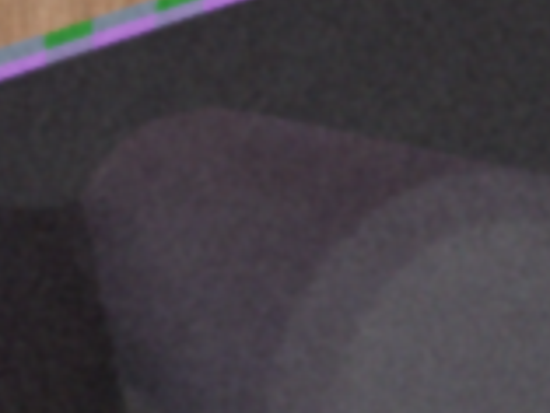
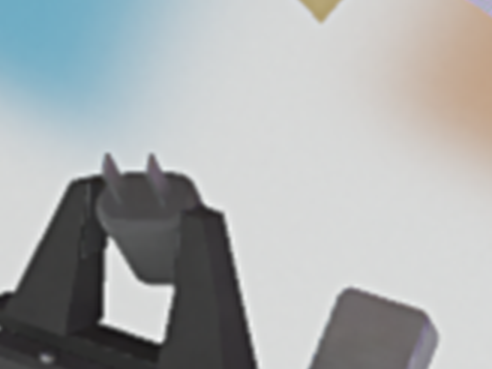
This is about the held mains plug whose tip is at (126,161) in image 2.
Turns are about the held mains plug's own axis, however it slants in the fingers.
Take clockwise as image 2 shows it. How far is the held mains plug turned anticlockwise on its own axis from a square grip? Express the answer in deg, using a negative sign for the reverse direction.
16

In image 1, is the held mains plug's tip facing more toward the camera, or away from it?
Away

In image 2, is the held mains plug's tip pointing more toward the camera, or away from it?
Toward
